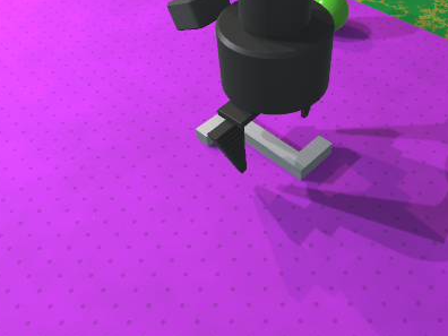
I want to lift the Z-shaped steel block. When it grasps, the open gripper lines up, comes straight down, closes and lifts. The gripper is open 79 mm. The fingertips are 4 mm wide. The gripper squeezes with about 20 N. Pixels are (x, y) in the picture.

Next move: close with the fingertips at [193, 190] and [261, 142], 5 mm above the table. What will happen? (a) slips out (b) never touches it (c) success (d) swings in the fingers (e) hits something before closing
e
